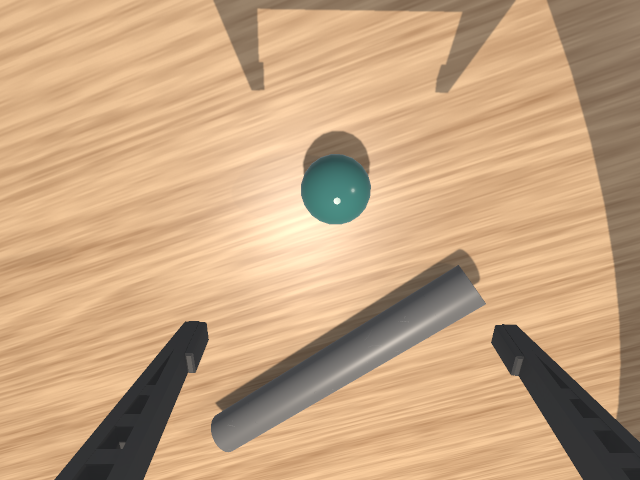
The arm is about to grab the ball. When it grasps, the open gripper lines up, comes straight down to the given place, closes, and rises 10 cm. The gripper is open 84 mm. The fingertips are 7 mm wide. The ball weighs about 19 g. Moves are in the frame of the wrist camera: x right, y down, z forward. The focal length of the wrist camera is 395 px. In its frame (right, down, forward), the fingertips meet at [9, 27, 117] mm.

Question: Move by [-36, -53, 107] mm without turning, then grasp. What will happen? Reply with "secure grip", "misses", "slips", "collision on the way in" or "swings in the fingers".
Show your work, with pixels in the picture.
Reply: Open fingertips: [198, 192] and [346, 194]
Their height above the table: 20 mm
Way in: a finger hits the ball at [349, 202].
Answer: collision on the way in

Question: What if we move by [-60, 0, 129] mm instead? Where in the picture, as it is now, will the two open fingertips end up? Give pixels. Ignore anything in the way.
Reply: [171, 282] and [306, 284]

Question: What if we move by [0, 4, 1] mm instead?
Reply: [208, 341] and [491, 344]

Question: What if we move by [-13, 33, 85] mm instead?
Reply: [229, 356] and [393, 358]

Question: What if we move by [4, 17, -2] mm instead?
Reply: [219, 390] and [508, 393]

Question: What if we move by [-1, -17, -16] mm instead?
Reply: [188, 279] and [516, 282]

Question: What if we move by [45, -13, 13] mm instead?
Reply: [356, 283] and [611, 285]

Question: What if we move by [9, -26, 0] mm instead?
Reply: [240, 241] and [524, 244]
